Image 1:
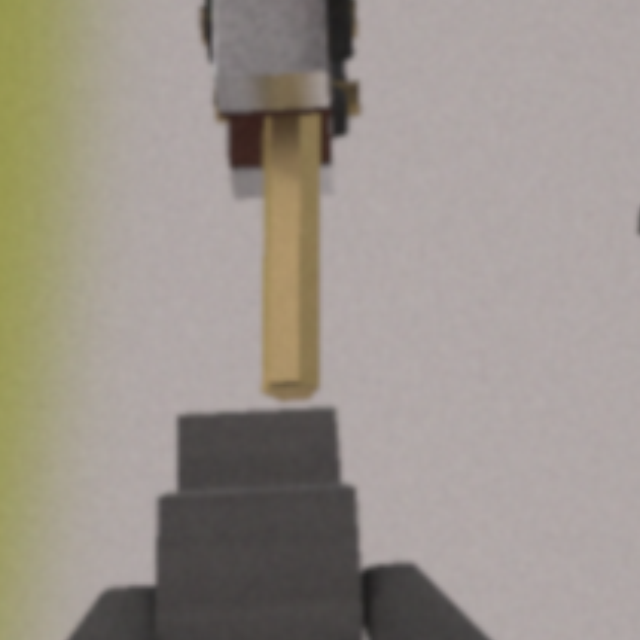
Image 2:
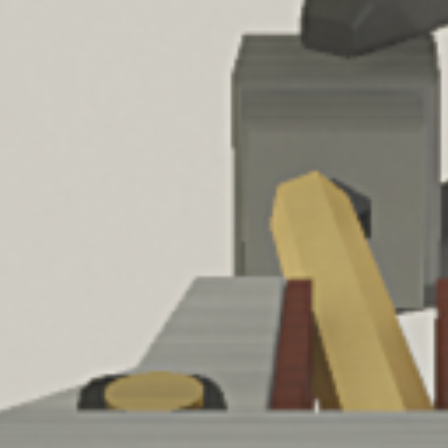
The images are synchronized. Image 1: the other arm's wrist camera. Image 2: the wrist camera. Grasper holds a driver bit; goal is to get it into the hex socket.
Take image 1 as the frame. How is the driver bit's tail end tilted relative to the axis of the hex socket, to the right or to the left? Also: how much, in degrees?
Right, 2°
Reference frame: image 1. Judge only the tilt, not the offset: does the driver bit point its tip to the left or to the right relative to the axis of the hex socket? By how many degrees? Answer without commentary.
Left, 2°
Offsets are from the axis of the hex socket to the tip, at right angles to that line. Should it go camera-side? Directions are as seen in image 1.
Yes.
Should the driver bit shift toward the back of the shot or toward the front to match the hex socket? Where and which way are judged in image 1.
Toward the front
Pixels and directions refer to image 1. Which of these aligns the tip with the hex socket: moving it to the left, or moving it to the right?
Left
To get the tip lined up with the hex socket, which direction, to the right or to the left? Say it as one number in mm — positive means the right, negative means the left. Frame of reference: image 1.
-2.8
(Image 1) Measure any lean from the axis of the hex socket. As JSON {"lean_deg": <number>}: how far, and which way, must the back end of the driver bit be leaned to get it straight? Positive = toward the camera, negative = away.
{"lean_deg": -8}
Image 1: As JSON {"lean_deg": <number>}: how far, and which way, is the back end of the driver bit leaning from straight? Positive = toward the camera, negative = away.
{"lean_deg": 8}
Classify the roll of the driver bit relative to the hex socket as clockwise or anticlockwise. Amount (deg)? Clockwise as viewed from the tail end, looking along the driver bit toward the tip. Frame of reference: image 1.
Clockwise, 11°
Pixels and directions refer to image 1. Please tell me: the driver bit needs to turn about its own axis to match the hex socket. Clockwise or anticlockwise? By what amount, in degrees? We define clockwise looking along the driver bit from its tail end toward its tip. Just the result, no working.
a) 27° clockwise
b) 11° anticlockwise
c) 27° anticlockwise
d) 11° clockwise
b
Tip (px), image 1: [290, 393]
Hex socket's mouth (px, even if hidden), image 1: [262, 439]
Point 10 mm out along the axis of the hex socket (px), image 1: [260, 347]
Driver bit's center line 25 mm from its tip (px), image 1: [291, 165]
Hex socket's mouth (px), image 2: [334, 218]
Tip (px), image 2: [308, 208]
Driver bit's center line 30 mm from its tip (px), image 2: [358, 359]
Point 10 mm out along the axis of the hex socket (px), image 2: [331, 265]
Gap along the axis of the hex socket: 5.6 mm
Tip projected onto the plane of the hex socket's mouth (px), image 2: [311, 184]
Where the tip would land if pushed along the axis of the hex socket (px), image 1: [291, 445]
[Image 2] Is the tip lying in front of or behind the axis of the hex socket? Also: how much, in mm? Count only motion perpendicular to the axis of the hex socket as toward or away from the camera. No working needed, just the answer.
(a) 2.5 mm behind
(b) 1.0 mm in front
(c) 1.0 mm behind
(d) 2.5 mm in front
d
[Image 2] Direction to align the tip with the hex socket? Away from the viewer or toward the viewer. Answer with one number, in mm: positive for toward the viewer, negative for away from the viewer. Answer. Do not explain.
-2.5
